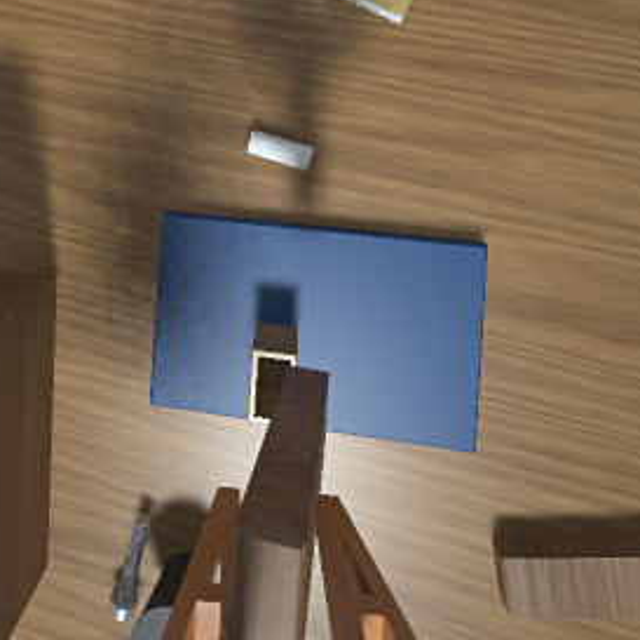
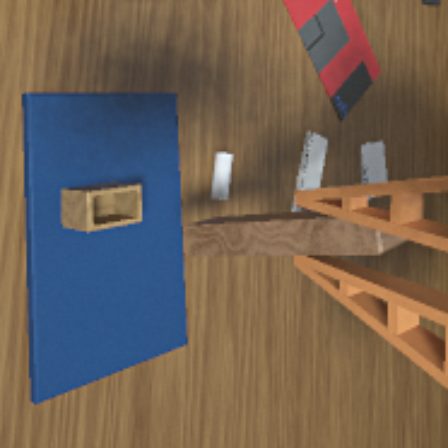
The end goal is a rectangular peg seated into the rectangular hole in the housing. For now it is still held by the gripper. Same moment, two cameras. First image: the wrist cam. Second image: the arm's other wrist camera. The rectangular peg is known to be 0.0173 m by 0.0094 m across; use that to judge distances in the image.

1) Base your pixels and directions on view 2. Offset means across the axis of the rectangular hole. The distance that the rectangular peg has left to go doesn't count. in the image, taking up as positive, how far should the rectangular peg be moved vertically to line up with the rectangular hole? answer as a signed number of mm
+5.0 mm

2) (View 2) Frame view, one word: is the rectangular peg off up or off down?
down

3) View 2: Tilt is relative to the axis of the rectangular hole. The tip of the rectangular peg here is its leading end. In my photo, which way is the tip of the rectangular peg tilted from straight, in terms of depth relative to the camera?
Toward the camera

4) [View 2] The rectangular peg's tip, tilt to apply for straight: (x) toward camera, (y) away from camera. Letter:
y

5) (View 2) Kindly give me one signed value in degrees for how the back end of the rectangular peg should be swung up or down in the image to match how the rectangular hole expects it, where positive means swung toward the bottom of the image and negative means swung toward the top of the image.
+8.1°

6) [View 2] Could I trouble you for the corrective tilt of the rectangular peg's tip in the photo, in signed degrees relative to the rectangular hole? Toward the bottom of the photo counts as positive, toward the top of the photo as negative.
-8.1°

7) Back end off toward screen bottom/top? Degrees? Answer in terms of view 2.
Toward screen top, 8.1°

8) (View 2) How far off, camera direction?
14.6 mm too far from the camera.
